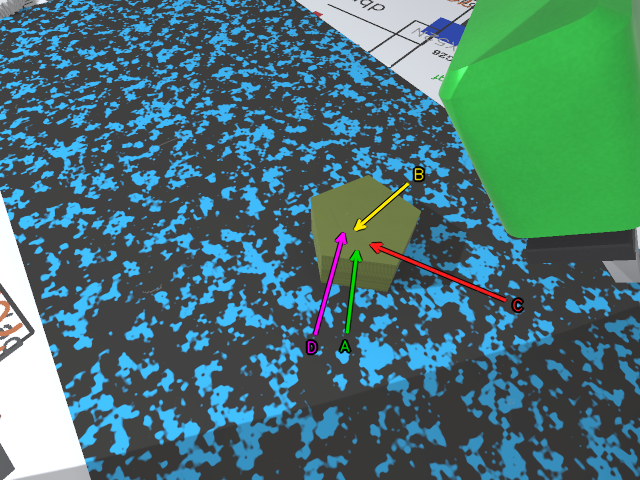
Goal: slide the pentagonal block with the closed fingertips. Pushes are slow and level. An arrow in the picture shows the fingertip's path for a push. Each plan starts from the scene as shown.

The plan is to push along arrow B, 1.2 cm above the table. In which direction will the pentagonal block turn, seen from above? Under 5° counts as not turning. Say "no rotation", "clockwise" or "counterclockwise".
counterclockwise

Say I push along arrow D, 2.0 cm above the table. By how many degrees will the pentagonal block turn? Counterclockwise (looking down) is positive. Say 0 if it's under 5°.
-27
